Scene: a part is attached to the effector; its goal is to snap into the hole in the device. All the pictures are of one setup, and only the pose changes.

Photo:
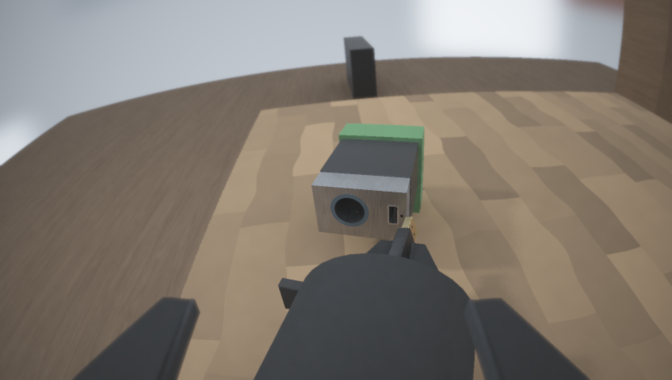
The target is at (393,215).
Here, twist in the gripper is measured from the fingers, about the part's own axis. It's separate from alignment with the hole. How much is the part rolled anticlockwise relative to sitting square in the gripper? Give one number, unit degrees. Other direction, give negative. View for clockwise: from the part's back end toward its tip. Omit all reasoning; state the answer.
16
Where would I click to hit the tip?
(411,224)
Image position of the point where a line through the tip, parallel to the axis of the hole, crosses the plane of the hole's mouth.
(412,219)
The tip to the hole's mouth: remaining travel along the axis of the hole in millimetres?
5.4 mm

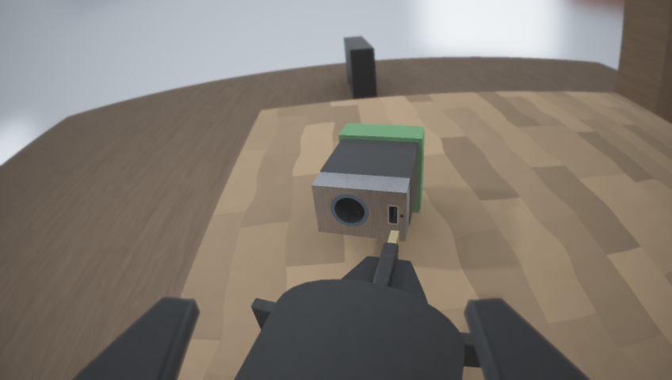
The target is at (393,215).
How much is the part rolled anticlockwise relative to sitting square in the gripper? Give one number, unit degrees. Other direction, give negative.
0
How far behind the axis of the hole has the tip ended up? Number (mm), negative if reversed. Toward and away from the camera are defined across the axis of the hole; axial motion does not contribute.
-2.0
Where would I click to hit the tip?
(394,239)
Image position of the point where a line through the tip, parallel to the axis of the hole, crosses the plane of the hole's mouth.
(401,214)
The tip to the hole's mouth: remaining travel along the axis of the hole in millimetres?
22.8 mm

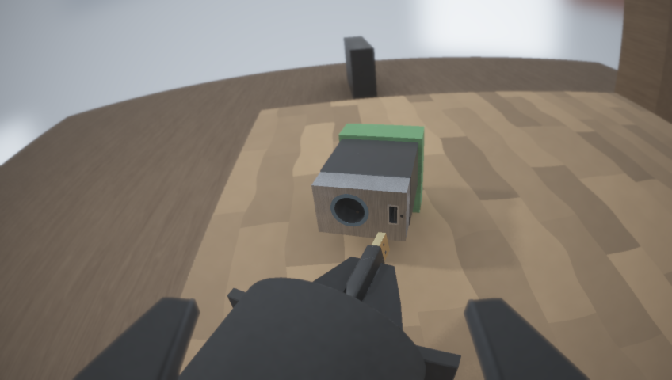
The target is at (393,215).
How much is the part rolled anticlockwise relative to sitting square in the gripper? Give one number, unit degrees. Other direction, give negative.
10
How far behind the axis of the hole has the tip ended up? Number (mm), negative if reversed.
-3.2
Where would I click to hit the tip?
(384,241)
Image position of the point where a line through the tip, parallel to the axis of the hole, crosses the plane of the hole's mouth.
(392,210)
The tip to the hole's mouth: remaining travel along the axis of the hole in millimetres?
28.0 mm
